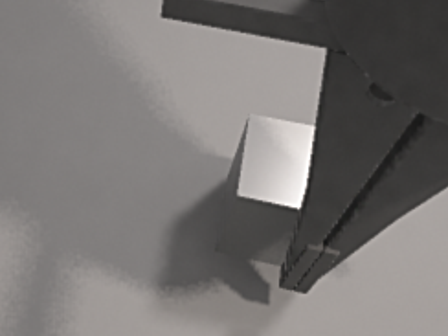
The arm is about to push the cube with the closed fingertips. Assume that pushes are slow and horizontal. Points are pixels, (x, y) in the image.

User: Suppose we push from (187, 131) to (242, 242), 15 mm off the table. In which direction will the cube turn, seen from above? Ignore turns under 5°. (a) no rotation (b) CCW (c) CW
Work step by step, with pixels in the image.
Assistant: In the image, it goes mostly down.
The center of mass is at (281, 195). Projected to the push's height, it's at (277, 203).
The push's line passes left of the center of mass.
Pushing down, left of the center of mass, turns it counterclockwise.
Answer: b
